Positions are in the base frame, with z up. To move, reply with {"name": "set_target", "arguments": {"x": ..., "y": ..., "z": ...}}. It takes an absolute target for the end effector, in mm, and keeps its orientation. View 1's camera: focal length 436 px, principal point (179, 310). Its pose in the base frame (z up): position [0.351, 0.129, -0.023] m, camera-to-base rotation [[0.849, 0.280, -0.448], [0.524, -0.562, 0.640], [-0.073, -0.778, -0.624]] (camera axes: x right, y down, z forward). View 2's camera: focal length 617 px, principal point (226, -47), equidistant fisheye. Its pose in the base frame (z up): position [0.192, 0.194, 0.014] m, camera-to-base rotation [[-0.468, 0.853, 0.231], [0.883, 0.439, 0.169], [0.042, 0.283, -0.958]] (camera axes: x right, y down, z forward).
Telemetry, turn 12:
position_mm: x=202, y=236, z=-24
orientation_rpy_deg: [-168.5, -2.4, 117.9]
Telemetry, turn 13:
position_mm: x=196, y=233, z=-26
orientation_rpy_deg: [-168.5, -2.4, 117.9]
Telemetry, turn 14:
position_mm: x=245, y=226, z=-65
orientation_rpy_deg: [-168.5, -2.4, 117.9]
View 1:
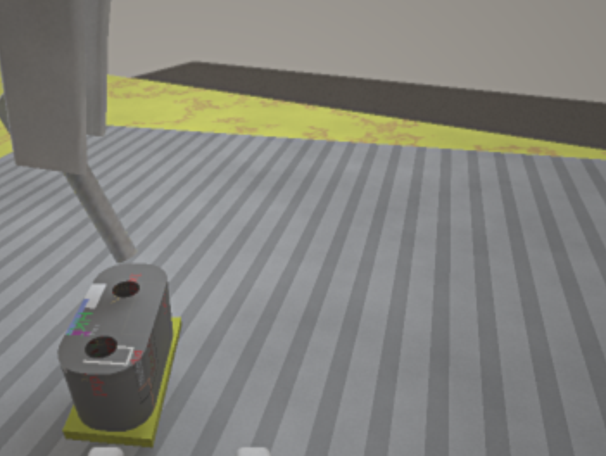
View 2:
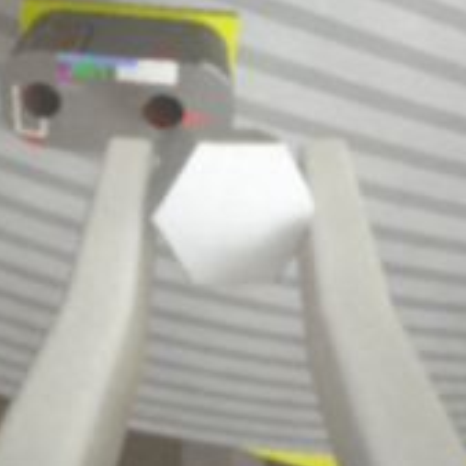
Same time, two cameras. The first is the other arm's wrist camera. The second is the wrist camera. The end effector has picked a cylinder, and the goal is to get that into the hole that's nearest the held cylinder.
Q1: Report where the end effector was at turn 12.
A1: x=202, y=236, z=-24
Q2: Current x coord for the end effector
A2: 245 mm
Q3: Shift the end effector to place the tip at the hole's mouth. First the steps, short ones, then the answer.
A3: Now at x=245, y=226, z=-65
Move by x=0, y=-3, z=-12
x: 245 + 0 = 245
y: 226 - 3 = 223
z: -65 - 12 = -77
=> {"name": "set_target", "arguments": {"x": 245, "y": 223, "z": -77}}
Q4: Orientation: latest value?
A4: [-168.5, -2.4, 117.9]
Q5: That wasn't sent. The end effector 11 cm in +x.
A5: {"name": "set_target", "arguments": {"x": 355, "y": 226, "z": -65}}
